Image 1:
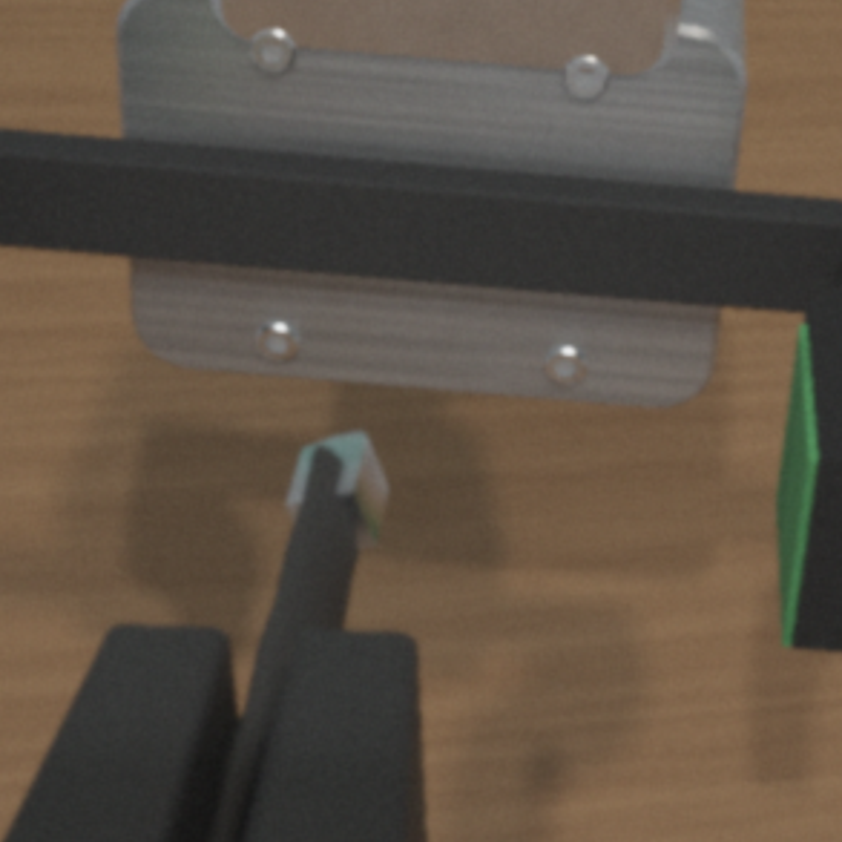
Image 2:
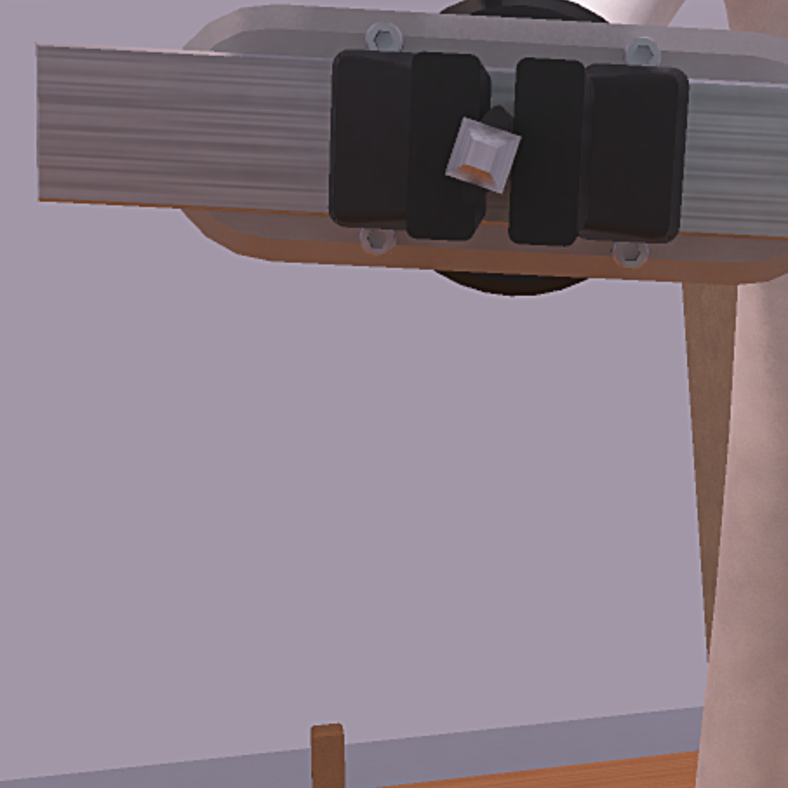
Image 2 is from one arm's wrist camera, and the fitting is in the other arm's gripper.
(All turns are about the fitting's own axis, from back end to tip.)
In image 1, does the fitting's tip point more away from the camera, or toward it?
away
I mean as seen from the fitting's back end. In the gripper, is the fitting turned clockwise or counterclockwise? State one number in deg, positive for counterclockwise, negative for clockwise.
16
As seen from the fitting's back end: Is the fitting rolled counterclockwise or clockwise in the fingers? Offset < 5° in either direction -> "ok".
counterclockwise
